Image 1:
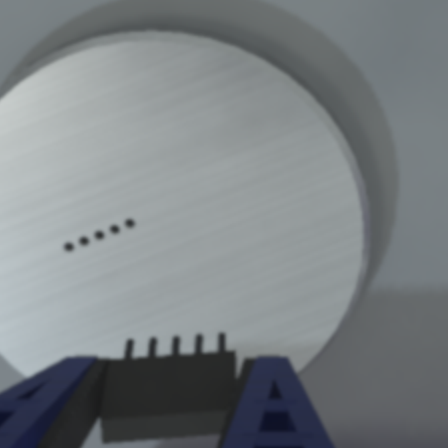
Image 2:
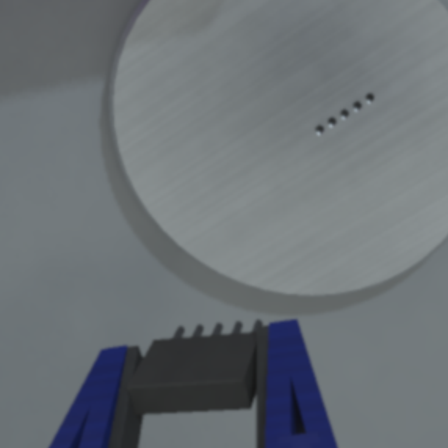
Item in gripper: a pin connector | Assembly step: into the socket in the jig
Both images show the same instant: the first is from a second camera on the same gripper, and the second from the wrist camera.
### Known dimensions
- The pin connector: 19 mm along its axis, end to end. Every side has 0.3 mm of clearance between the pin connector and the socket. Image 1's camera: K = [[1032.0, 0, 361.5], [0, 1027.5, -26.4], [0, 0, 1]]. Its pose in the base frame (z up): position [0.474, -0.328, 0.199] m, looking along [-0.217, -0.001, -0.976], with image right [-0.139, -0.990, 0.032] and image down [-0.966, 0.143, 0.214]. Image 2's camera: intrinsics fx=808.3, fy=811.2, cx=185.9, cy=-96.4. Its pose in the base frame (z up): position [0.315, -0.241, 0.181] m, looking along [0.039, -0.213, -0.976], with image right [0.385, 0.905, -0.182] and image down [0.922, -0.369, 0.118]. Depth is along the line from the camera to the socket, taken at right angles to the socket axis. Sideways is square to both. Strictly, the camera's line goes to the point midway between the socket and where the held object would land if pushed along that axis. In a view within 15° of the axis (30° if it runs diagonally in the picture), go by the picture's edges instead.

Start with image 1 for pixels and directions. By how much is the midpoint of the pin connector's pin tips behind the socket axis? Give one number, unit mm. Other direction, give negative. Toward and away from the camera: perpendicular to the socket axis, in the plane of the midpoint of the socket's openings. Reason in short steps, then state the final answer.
Image 1: leading end at (176, 338), socket at (99, 235)
Image 2: leading end at (219, 326), socket at (344, 113)
Let g be the gap along the axis, d the offset away from image 1's camera, and s the offset to the right in image 1
s ≈ 19.2 mm
In image 1 it looks 9.7 mm out along the axis: 0.48 g + 0.87 d - 0.08 s = 9.7
In image 2 it looks 35.3 mm out along the axis: 0.36 g - 0.92 d - 0.14 s = 35.3
Solving: g = 57.5 mm, d = -18.8 mm
Answer: -18.8
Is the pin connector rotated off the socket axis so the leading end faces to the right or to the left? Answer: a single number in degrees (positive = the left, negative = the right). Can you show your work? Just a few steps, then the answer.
Leading end at (176, 338)
10 mm back along its center line: (172, 382)
If it were straight, that would be at (166, 377)
The difference has a component of 7.8 px to the right
At about 6.87 px/mm, that's 7.8 / 6.87 = 1.1 mm
Its back end leans asin(1.1 / 10) = 6° that way, so its leading end points to the left
Answer: 6
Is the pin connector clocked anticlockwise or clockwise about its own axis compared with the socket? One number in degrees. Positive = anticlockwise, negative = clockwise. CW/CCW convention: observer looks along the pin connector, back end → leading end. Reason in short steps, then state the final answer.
Across its leading end, its midline runs from (125, 342) to (226, 335)
Matched to the socket, that would run from (130, 357) to (222, 320)
So it's rolled about 22° clockwise
Answer: -22
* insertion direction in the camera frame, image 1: [-0.03, -0.21, 0.98]
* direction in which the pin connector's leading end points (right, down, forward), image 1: [-0.12, -0.30, 0.95]
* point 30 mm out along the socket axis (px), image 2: (346, 170)
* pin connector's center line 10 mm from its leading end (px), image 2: (203, 361)
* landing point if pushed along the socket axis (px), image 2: (253, 176)
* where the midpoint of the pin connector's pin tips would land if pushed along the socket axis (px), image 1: (215, 186)
